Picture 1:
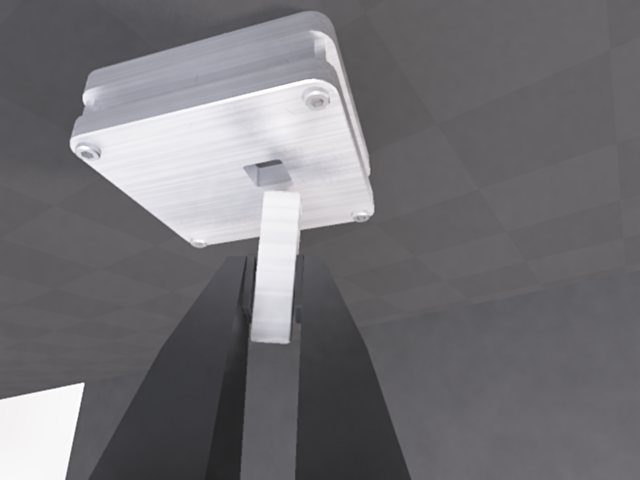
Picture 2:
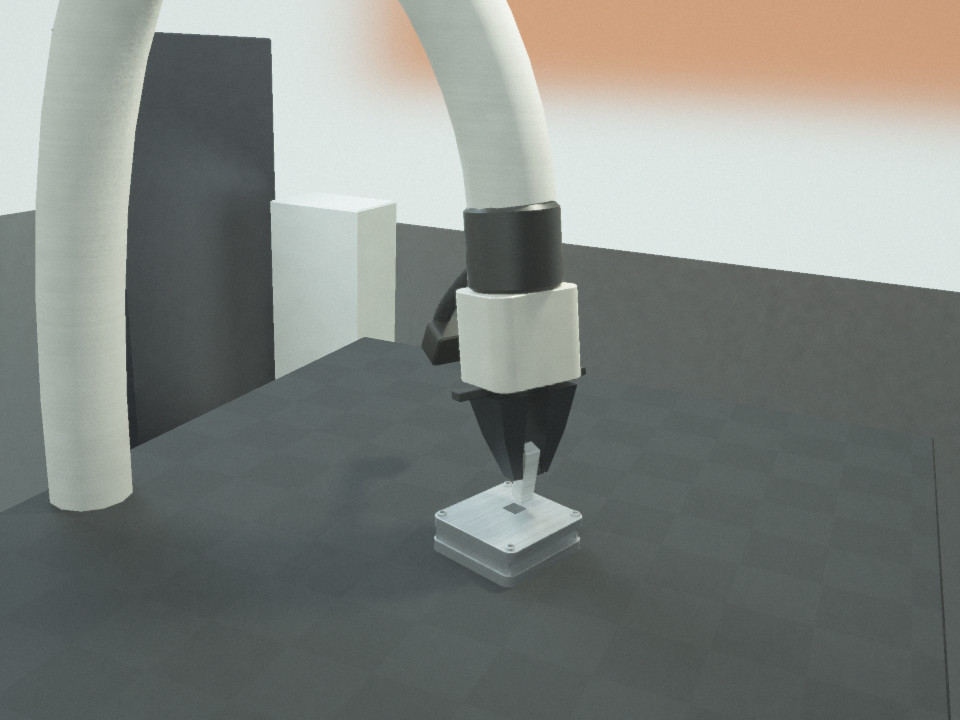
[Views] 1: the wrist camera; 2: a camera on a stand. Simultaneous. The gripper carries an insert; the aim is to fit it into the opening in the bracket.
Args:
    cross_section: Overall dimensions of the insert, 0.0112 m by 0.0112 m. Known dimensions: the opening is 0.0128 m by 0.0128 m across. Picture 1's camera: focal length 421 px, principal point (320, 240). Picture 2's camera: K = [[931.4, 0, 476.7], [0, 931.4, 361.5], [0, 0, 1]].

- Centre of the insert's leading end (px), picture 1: (284, 196)
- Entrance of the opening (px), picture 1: (268, 173)
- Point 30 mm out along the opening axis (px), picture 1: (266, 258)
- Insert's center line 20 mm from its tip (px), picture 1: (278, 257)
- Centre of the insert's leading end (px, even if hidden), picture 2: (522, 497)
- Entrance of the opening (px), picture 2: (514, 508)
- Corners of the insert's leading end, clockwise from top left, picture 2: (512, 495), (524, 491), (531, 499), (520, 504)
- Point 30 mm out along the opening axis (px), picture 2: (516, 469)
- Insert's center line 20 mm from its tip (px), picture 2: (525, 476)
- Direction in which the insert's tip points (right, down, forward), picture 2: [-0.08, 0.83, 0.55]
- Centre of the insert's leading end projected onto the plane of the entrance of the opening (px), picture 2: (521, 507)
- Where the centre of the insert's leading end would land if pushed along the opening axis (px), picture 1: (284, 175)

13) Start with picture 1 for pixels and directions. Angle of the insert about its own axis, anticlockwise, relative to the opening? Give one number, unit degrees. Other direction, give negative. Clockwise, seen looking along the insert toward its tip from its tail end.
-15

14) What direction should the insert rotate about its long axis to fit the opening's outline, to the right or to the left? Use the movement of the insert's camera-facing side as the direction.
Left

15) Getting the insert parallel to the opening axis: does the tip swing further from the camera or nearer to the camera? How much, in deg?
14 deg further

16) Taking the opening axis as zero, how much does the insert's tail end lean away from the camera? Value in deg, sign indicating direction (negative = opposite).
14

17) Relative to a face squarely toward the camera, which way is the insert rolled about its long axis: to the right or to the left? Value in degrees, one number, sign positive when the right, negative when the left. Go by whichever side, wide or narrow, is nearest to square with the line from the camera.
-6

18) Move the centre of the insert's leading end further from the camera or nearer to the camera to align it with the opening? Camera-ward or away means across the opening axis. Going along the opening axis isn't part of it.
Nearer

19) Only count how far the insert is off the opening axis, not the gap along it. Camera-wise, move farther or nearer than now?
Nearer

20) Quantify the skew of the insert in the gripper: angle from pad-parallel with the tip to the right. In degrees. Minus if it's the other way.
4

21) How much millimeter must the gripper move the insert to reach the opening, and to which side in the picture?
5 mm to the left

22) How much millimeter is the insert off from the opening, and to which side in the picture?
5 mm to the right

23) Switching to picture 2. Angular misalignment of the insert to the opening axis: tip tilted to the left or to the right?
Left

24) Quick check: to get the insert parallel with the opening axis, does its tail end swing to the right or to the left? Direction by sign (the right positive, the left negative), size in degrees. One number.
-3

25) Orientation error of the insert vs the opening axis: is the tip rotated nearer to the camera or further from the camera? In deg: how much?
15 deg further

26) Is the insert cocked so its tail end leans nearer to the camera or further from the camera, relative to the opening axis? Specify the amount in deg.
15 deg nearer
